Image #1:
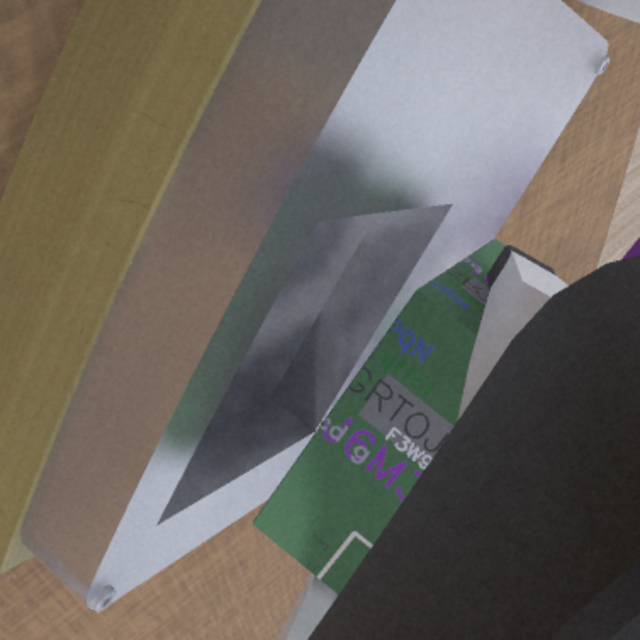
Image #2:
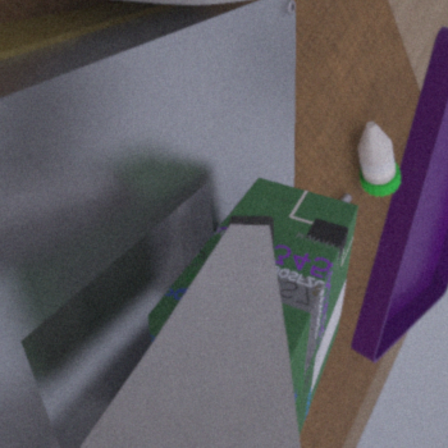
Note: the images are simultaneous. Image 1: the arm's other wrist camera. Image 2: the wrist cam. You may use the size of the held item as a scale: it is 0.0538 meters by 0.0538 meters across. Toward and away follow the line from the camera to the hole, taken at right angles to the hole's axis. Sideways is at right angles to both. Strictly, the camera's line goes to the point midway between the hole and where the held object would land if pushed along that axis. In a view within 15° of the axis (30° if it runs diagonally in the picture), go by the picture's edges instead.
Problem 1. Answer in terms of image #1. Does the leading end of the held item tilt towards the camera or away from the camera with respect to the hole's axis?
towards
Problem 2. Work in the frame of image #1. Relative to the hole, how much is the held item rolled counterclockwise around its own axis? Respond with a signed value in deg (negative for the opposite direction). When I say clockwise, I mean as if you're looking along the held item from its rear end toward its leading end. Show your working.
Across its leading end, its midline runs from (311, 467) to (462, 259)
Matched to the hole, that would run from (310, 468) to (463, 258)
So it's rolled about 1° counterclockwise
Answer: 1
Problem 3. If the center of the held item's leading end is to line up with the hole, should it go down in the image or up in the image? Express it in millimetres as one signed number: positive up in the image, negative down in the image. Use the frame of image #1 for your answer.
-4.4
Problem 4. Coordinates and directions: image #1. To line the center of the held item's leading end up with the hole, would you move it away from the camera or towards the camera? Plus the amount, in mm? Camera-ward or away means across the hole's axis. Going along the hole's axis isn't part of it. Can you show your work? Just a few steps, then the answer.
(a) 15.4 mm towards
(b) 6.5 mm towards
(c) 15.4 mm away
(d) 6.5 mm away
Image #1: leading end at (381, 370), hole at (316, 350)
Image #2: leading end at (214, 306), hole at (151, 332)
Let g be the gap along the axis, d the offset away from image #1's camera, and s the offset downward in image #1
s ≈ -4.4 mm
In image #1 it looks 12.1 mm out along the axis: 0.96 g + 0.27 d = 12.1
In image #2 it looks -12.4 mm across the axis (down is positive): -0.57 d + 0.82 s = -12.4
Solving: g = 8.3 mm, d = 15.4 mm
Answer: a
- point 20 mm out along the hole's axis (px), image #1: (406, 419)
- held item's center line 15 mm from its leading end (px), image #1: (443, 419)
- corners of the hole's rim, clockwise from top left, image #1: (319, 221), (453, 203), (314, 431), (155, 526)
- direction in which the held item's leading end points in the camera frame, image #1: [-0.78, -0.62, 0.09]
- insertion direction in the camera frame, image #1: [-0.79, -0.58, 0.19]
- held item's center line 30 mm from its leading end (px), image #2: (316, 343)
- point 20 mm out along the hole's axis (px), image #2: (217, 362)
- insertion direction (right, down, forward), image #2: [-0.91, -0.21, 0.36]
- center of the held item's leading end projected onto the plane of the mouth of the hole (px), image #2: (190, 296)
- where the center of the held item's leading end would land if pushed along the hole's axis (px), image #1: (347, 344)
